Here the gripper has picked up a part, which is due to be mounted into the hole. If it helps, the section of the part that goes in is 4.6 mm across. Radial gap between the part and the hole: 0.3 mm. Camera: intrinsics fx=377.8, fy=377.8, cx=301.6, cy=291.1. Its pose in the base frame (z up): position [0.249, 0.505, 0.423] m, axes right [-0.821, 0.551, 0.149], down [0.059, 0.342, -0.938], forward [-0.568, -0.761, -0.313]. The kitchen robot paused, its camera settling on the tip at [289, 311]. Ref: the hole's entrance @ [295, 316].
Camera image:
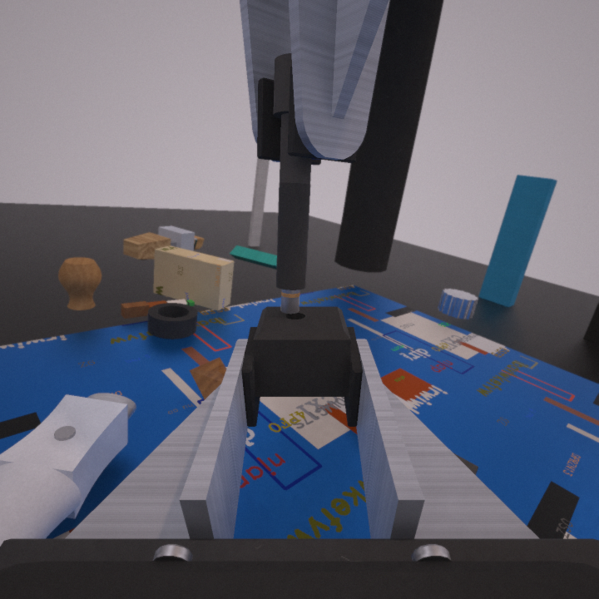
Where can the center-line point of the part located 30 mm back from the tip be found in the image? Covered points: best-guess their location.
[294, 189]

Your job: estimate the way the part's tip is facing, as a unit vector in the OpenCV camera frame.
[-0.05, 0.97, 0.24]

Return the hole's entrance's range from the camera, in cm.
9.6 cm

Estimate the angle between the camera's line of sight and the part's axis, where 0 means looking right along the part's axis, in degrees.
73 deg

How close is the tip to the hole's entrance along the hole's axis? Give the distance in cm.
0.1 cm

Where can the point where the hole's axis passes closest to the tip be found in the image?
[295, 311]

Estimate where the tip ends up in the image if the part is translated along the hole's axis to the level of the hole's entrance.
[289, 315]

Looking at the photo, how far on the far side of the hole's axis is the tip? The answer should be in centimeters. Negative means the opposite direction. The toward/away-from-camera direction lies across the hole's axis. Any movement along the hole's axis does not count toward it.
0.0

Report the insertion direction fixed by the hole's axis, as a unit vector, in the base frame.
[-0.10, 0.12, -0.99]

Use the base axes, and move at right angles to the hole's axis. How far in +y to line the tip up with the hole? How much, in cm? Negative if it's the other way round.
0.1

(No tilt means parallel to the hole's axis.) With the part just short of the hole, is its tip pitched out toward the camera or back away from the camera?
Out toward the camera

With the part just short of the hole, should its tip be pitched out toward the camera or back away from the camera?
Back away from the camera

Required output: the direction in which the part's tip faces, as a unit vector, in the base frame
[-0.04, 0.12, -0.99]

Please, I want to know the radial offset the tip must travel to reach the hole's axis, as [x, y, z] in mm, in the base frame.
[-0.9, 1.0, 0.2]
